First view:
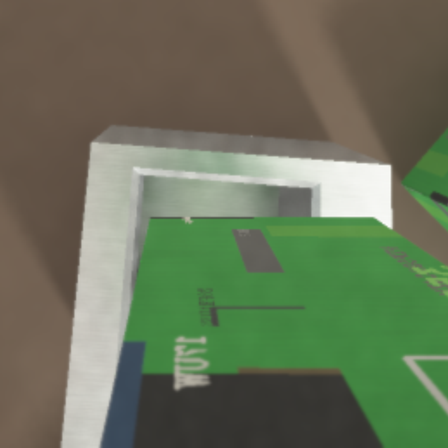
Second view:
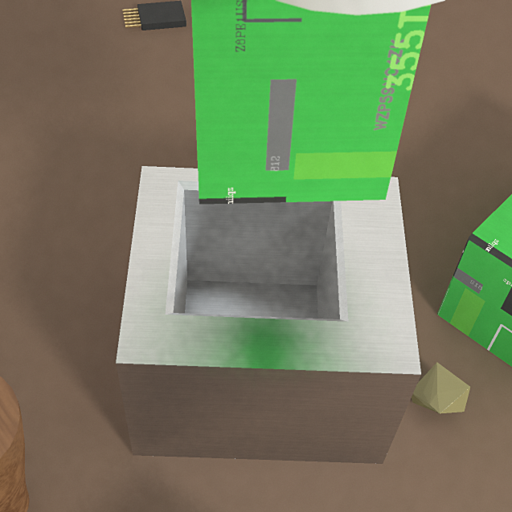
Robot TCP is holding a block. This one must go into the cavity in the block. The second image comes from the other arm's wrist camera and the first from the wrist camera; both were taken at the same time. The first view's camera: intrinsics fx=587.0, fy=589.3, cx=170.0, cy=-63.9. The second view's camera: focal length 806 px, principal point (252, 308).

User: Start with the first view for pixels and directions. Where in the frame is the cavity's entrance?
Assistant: (221, 279)

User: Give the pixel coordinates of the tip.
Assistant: (265, 343)

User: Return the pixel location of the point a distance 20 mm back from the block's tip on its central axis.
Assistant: (283, 396)

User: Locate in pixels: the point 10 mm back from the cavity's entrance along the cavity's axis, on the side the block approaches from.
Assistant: (225, 293)

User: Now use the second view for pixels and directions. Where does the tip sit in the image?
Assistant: (285, 139)

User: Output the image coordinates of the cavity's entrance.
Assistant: (258, 246)

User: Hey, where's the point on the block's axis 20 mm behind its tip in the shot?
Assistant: (290, 76)

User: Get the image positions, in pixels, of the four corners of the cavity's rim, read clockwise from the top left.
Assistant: (183, 185), (334, 191), (340, 315), (172, 308)

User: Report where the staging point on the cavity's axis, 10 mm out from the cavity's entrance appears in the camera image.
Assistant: (260, 225)

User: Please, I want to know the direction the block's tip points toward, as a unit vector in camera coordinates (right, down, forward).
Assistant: [-0.03, 0.58, 0.81]

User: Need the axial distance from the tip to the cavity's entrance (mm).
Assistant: 41.7 mm

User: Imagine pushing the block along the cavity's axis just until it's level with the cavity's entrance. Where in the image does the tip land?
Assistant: (274, 242)

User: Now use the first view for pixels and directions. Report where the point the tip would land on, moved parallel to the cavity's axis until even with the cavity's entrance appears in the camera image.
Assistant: (240, 273)

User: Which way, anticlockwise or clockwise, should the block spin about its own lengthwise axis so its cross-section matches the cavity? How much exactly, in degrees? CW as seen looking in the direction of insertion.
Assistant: clockwise, 4°

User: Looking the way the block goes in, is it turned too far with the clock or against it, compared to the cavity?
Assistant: Against it

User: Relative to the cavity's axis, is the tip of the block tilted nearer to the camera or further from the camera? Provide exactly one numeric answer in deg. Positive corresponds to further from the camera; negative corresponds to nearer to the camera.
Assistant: 1
